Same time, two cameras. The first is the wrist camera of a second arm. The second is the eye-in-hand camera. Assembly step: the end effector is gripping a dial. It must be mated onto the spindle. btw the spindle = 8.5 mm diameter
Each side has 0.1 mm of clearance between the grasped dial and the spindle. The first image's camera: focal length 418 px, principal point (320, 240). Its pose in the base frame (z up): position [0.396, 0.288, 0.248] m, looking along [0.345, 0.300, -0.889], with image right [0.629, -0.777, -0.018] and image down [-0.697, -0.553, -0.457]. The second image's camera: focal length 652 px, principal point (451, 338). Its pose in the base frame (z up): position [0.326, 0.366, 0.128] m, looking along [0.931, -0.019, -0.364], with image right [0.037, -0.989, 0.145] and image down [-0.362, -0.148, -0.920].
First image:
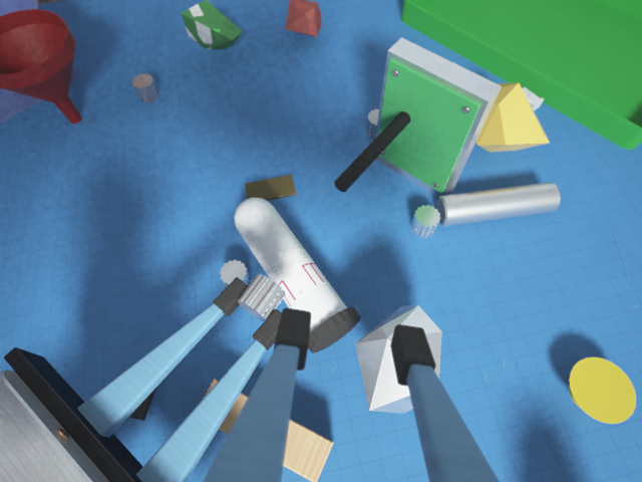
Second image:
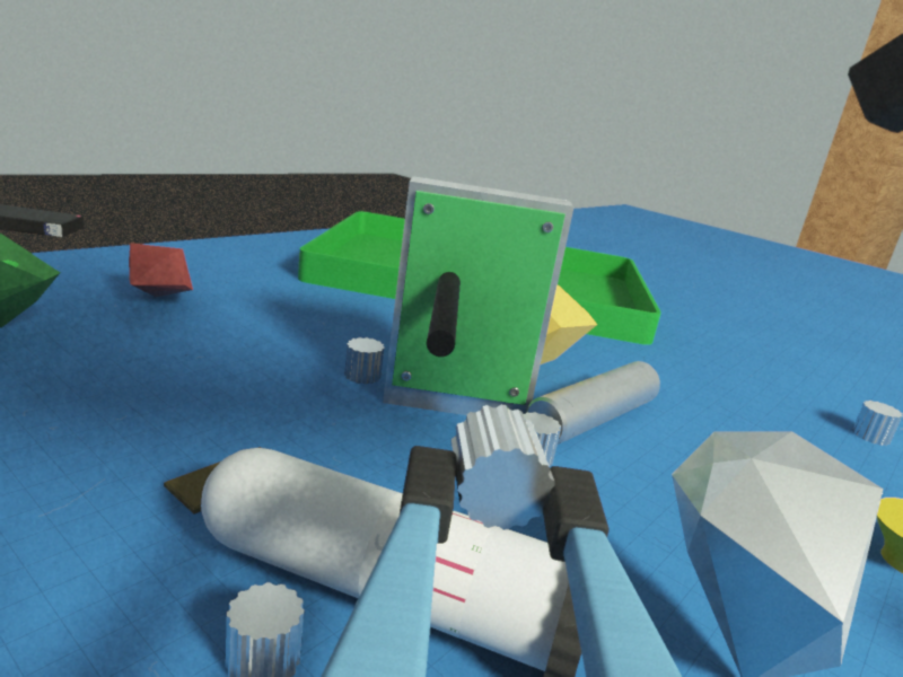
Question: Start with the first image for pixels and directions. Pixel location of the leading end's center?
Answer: (271, 284)
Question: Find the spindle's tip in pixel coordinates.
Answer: (339, 187)
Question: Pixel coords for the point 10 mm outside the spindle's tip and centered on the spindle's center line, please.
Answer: (328, 199)
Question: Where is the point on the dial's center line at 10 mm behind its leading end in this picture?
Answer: (258, 302)
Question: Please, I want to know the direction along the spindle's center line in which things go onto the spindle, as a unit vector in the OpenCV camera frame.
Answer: [0.63, -0.70, 0.35]
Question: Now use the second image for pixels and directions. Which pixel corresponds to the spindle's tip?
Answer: (440, 344)
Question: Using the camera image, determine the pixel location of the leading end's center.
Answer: (493, 443)
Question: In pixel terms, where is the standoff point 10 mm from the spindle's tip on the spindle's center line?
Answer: (438, 358)
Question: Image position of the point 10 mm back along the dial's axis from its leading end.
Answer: (501, 472)
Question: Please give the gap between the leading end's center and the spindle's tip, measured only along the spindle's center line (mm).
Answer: 67.8
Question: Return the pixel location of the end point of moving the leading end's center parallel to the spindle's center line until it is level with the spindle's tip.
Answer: (488, 321)
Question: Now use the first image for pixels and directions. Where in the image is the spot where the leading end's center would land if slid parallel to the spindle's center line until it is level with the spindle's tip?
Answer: (358, 189)
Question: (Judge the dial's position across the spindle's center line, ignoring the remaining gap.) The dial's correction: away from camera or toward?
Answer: Away from the camera.
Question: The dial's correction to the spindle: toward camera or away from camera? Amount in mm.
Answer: Away from camera, 13.0 mm.
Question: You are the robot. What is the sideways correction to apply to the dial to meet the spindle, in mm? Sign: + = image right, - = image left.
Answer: -8.4 mm
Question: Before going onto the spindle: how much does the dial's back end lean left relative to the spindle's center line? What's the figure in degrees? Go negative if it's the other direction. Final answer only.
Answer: -6.2
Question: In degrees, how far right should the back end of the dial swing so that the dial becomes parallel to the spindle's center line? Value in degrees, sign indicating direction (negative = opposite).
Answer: -6.2
